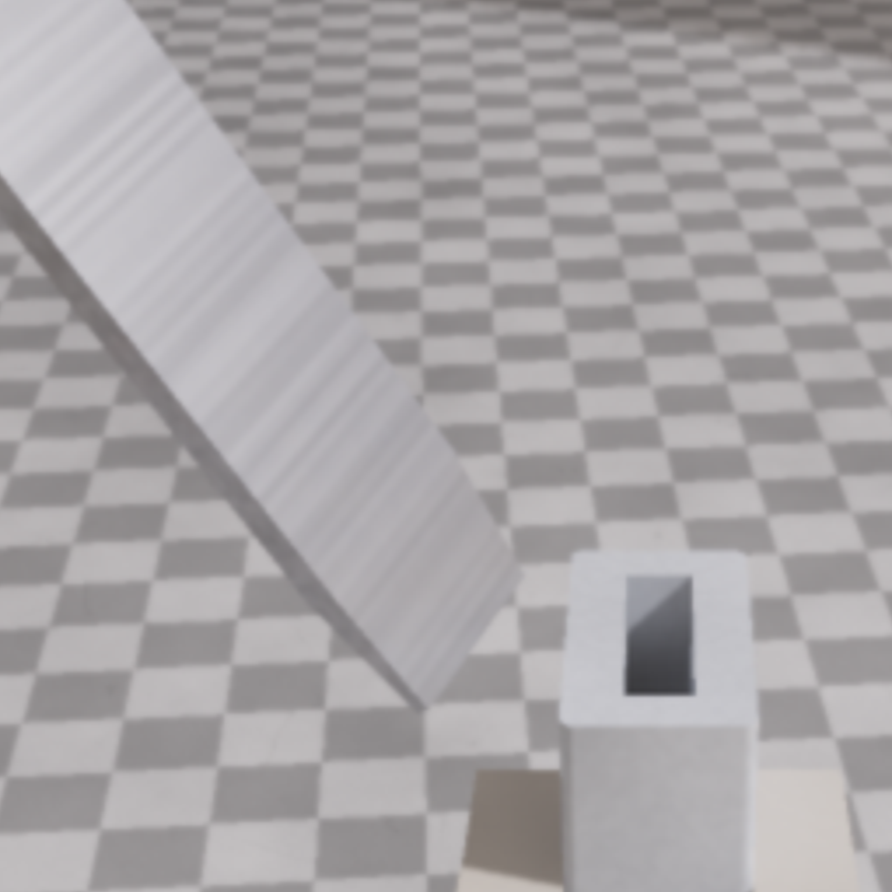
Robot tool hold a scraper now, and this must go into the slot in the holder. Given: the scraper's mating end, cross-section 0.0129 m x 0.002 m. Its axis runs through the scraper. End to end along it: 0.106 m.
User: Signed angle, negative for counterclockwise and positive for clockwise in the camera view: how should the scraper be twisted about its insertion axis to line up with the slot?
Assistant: -29°
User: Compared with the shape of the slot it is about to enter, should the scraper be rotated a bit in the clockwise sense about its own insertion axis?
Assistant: No
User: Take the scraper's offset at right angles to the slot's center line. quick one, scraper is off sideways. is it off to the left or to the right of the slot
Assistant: to the left
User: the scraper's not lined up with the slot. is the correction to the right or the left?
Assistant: to the right
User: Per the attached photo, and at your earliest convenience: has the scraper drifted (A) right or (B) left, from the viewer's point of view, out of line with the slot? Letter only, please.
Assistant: B
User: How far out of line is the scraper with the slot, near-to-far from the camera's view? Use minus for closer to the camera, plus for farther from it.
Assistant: -4 mm
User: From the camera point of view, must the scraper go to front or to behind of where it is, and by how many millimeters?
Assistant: To behind, 4 mm
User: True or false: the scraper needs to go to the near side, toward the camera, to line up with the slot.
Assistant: False
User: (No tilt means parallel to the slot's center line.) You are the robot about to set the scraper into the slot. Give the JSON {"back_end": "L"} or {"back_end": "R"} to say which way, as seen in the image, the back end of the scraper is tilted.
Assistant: {"back_end": "L"}
